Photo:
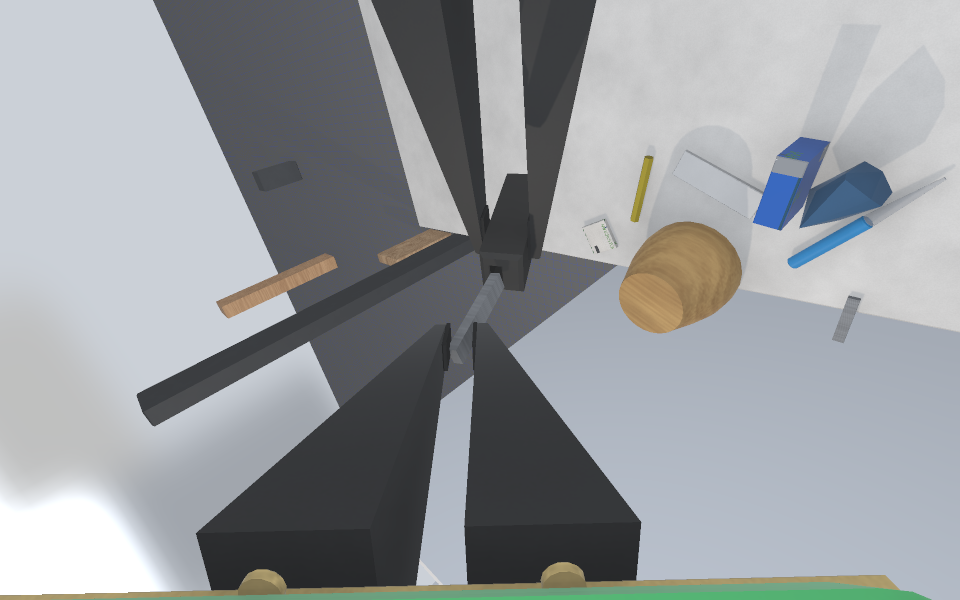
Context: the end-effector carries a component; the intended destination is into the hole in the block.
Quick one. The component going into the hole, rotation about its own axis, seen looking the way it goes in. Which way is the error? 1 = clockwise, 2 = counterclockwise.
2
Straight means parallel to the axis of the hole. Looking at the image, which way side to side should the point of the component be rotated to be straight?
Left
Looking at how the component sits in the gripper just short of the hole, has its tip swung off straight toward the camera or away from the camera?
Its tip has swung 3.6° toward the camera.
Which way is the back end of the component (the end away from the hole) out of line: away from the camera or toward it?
Away from the camera
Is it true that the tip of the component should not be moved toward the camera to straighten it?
Yes
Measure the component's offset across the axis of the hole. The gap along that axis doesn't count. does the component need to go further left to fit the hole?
yes
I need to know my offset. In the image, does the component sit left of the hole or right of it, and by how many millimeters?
Right of it, 1.3 mm
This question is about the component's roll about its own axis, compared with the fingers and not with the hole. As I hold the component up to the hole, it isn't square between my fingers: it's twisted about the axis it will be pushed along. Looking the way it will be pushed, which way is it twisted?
Counterclockwise
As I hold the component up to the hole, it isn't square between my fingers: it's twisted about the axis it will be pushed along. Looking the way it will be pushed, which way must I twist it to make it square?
Clockwise
